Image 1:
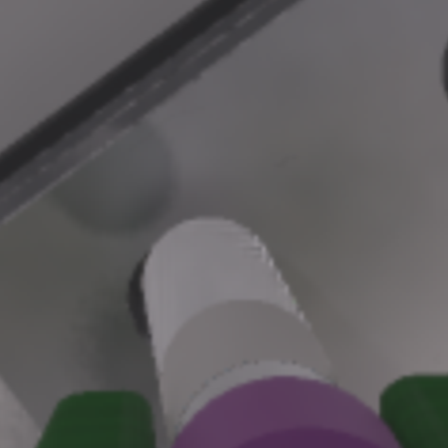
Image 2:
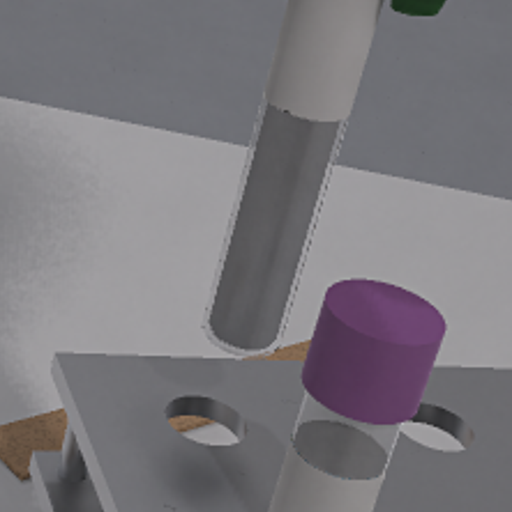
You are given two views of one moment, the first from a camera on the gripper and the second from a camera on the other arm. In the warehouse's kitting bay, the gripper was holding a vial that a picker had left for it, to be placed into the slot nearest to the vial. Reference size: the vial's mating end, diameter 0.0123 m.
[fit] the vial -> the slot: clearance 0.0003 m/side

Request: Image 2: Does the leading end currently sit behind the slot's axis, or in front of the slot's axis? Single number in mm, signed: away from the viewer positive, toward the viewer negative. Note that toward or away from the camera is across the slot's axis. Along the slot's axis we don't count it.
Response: 4
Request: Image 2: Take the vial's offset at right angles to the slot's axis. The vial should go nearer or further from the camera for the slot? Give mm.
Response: Nearer, 4 mm.
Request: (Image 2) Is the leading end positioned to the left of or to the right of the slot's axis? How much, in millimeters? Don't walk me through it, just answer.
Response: right, 2 mm
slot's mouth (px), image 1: (191, 298)
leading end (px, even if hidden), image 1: (208, 280)
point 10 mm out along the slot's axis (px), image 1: (197, 318)
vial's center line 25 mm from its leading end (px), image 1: (228, 337)
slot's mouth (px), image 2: (206, 420)
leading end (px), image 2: (240, 337)
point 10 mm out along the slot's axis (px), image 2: (221, 367)
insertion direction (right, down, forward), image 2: [-0.15, 0.88, 0.46]
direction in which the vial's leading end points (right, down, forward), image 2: [-0.15, 0.88, 0.46]
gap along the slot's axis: 14 mm
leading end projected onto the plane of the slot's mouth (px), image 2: (219, 409)
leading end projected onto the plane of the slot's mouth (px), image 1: (199, 255)
